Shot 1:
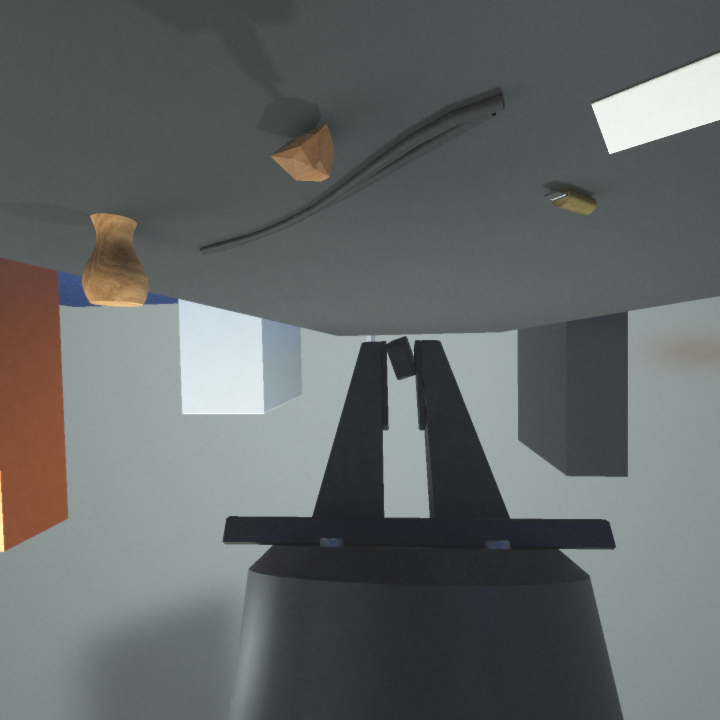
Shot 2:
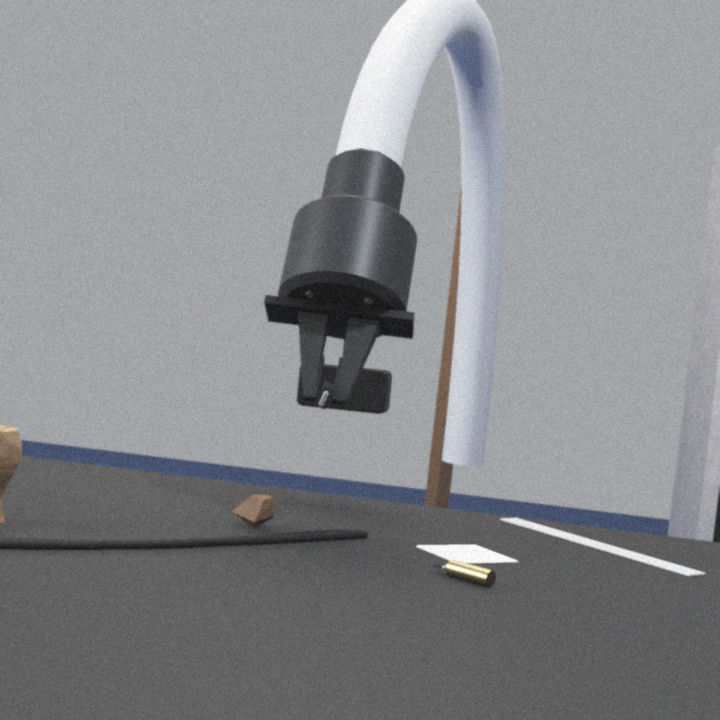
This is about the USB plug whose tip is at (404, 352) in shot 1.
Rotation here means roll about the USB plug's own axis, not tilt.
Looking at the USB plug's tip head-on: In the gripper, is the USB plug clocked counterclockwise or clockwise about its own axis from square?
Clockwise

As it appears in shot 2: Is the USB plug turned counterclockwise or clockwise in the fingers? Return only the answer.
Clockwise

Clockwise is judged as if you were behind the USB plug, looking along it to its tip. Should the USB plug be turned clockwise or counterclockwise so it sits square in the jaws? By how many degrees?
Clockwise, 18°
